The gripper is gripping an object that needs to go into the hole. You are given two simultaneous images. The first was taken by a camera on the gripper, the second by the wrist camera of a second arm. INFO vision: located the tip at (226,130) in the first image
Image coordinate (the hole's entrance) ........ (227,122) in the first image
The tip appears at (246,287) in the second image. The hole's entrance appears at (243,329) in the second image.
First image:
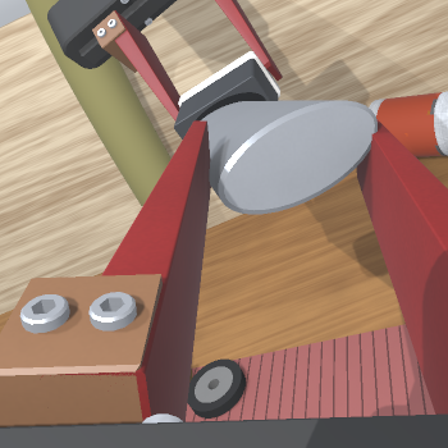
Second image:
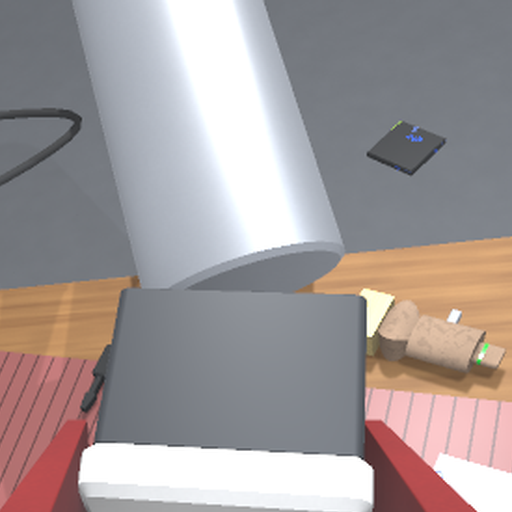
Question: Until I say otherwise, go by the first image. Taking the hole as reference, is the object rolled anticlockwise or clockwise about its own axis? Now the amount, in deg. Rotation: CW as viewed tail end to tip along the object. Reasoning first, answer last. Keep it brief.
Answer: Across its tip, its midline runs from (189,149) to (263,110)
Matched to the hole, that would run from (192,154) to (260,105)
So it's rolled about 8° clockwise
Final answer: clockwise, 8 degrees

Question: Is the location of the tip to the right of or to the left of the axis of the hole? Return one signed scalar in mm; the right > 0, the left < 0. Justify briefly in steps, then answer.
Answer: Tip at (226,130), hole at (227,122)
Gap along the axis ≈ 10.0 mm
Pushed straight in, it lands at (227,122)
Its miss has a component of 0.5 px to the right
Scale that way ≈ 2.2 px/mm
Offset = 0.5 / 2.2 = 0.2 mm
Final answer: 0.2

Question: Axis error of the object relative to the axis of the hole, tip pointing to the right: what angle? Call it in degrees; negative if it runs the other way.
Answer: -8

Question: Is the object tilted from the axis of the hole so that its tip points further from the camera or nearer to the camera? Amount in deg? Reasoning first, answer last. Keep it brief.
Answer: Tip at (226,130)
50 mm back along its center line: (245,136)
If it were straight, that would be at (221,181)
The difference has a component of 42.3 px nearer to the camera
At about 2.54 px/mm, that's 42.3 / 2.54 = 16.7 mm
Its tail end leans asin(16.7 / 50) = 20° that way, so its tip points further from the camera
Final answer: further, 20 degrees

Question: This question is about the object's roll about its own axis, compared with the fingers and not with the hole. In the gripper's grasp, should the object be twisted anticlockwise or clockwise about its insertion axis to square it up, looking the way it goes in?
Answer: Clockwise

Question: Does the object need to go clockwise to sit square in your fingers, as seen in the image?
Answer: Yes
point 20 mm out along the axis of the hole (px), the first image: (225,139)
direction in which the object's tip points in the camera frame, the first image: [-0.18, -0.09, 0.98]
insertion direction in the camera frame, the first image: [-0.01, -0.41, 0.91]
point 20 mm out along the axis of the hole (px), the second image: (251,248)
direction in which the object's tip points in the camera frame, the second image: [0.22, 0.93, -0.30]
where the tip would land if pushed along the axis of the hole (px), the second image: (242,329)

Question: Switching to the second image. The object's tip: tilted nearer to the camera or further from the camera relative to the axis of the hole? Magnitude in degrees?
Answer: further, 9 degrees

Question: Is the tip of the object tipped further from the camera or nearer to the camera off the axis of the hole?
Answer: further
